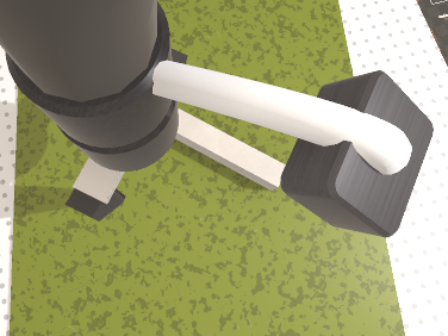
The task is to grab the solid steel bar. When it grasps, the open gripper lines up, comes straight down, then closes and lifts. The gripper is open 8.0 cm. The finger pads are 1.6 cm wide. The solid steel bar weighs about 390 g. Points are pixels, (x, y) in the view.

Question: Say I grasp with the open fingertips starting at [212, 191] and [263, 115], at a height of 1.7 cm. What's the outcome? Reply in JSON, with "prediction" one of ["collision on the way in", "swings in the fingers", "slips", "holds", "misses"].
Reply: {"prediction": "holds"}
